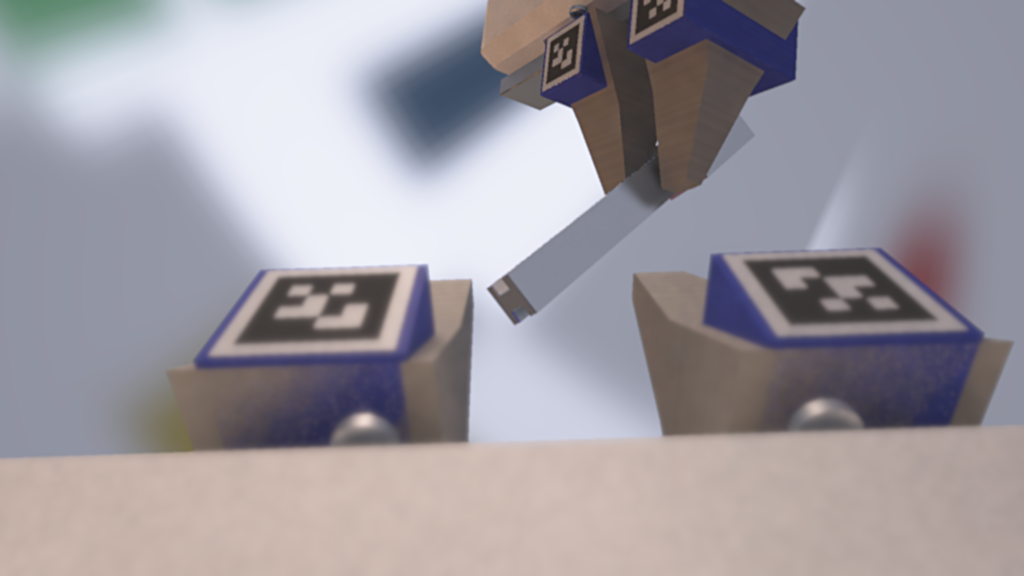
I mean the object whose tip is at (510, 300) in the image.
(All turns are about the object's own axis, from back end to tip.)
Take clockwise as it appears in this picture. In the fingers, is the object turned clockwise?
No
